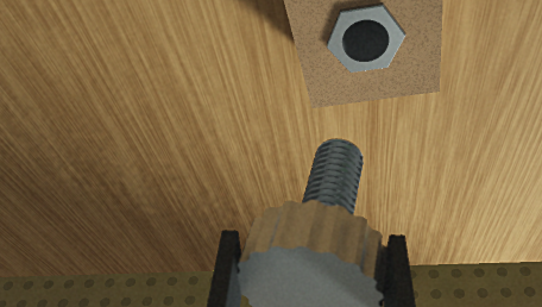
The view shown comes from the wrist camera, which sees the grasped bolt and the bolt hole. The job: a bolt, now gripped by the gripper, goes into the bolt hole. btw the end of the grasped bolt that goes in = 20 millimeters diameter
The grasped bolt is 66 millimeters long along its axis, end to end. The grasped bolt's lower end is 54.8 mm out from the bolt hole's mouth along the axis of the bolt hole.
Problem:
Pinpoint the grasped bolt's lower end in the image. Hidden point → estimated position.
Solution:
[339, 157]

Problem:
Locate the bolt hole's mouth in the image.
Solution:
[365, 41]

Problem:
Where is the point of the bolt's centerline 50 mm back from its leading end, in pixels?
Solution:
[316, 255]

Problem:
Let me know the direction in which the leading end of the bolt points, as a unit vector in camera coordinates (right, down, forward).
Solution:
[0.17, -0.80, 0.58]

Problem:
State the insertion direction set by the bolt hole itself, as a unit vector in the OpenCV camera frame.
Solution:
[0.01, -0.87, 0.48]

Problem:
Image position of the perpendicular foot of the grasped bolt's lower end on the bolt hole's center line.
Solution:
[370, 135]

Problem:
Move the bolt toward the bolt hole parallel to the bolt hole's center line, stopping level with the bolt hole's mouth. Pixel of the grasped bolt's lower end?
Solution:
[339, 64]

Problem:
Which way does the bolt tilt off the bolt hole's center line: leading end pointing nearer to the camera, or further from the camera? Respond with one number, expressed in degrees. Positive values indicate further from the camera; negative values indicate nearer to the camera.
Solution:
+8

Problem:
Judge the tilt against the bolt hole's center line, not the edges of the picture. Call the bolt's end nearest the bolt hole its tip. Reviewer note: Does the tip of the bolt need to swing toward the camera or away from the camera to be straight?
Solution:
The tip needs to swing 8° toward the camera.

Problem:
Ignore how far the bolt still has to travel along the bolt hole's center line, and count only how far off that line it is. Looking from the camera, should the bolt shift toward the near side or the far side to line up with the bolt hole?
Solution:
Near side

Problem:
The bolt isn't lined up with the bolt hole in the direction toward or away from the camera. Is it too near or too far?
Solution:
Too far

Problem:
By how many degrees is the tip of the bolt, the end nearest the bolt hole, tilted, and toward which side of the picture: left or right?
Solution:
9° to the right

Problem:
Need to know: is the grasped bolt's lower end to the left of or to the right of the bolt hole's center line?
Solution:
left

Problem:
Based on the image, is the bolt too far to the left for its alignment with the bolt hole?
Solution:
Yes

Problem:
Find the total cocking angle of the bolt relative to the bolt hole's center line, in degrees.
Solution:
12 deg
